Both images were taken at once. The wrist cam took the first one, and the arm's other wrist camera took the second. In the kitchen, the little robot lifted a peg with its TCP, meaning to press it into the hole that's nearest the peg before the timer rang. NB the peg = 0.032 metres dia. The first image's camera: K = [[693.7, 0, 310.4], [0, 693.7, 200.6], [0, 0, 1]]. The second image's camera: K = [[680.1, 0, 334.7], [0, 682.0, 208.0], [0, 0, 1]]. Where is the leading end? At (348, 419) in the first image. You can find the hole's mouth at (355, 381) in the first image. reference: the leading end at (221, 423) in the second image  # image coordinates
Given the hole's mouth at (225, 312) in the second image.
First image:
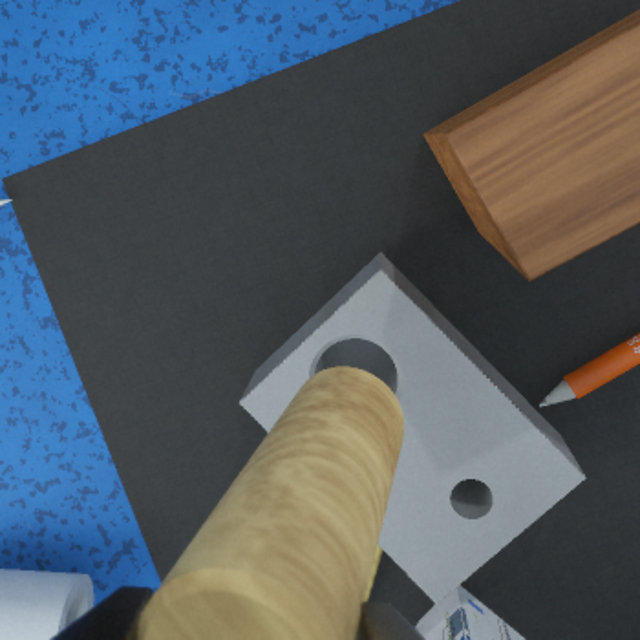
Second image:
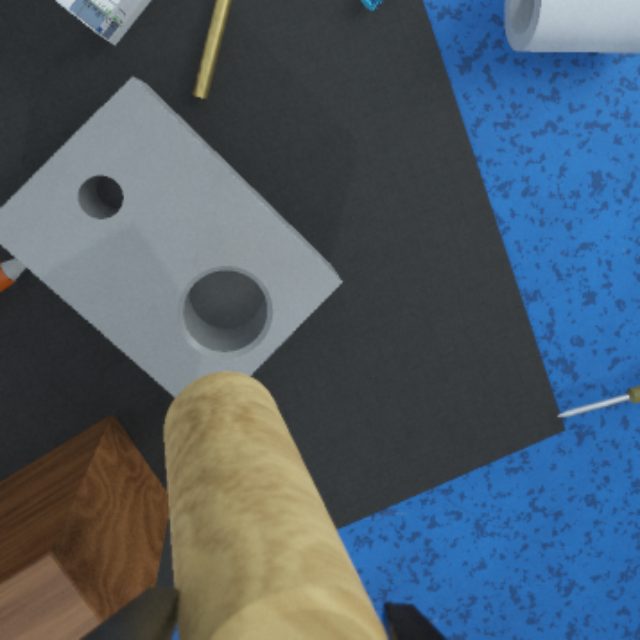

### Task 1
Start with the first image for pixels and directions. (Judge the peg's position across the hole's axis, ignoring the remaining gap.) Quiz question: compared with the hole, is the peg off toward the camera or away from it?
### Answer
Toward it
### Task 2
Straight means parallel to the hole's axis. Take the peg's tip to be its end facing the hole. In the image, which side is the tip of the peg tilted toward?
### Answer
Right
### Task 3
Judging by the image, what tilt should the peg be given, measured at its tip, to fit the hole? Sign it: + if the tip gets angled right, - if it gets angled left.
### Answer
-8°
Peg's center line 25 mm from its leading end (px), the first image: (330, 459)
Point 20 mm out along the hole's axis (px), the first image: (353, 401)
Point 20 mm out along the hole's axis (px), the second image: (224, 327)
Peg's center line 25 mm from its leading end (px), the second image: (232, 465)
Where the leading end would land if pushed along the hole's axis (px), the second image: (226, 347)
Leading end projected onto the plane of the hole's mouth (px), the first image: (356, 345)
